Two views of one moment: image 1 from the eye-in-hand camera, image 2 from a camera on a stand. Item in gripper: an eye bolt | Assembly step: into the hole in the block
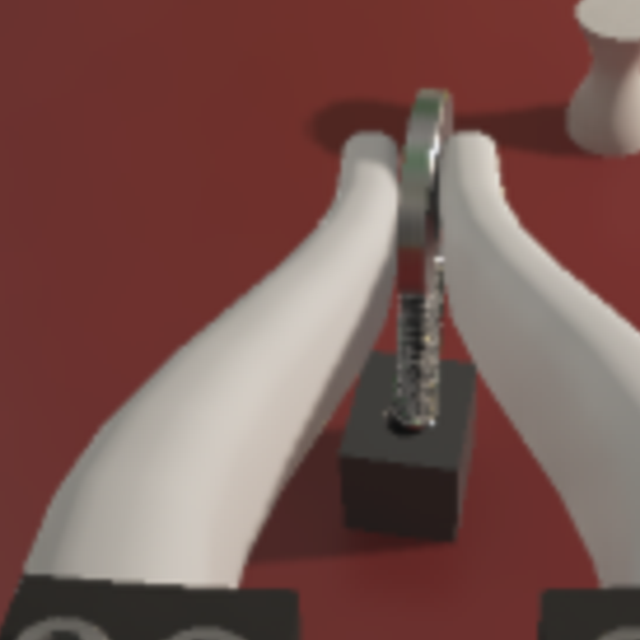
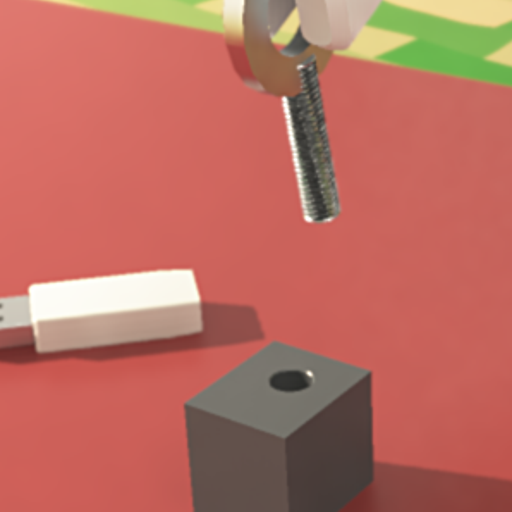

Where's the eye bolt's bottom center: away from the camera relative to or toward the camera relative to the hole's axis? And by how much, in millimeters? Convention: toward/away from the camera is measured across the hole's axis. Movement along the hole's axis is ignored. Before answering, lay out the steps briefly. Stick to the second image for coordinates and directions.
The second image: bottom at (322, 213), hole at (291, 380)
The first image: bottom at (415, 414), hole at (405, 419)
Let g be the gap along the axis, d the offset away from the second image's camera, and s the offset to the right in the second image
s ≈ 6.1 mm
In the second image it looks 26.1 mm out along the axis: 0.86 g + 0.5 d - 0.01 s = 26.1
In the first image it looks 0.7 mm out along the axis: 0.64 g - 0.69 d - 0.34 s = 0.7
Solving: g = 21.3 mm, d = 15.7 mm
Final answer: 15.7 mm away

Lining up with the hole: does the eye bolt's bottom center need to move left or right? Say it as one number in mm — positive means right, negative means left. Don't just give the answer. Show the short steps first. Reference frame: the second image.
Bottom at (322, 213), hole at (291, 380)
Gap along the axis ≈ 21.2 mm
Pushed straight in, it lands at (327, 330)
Its miss has a component of 37.9 px right
Scale that way ≈ 6.23 px/mm
Offset = 37.9 / 6.23 = 6.1 mm
Final answer: -6.1

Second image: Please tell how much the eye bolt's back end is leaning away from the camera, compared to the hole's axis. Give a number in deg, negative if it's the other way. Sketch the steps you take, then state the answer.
If it were straight, the eye bolt would be seen about 65° from end-on
It's seen about 57° from end-on
Its back end leans 65 - 57 = 8° toward the camera, so its bottom points away from the camera
Final answer: -8
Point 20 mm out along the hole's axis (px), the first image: (404, 335)
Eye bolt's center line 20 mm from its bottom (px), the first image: (421, 299)
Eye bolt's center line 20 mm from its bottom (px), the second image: (303, 103)
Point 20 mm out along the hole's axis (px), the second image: (285, 265)
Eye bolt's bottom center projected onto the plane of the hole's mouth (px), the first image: (415, 501)

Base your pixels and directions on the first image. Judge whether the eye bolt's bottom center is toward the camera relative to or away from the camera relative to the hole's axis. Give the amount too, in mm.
16.6 mm toward
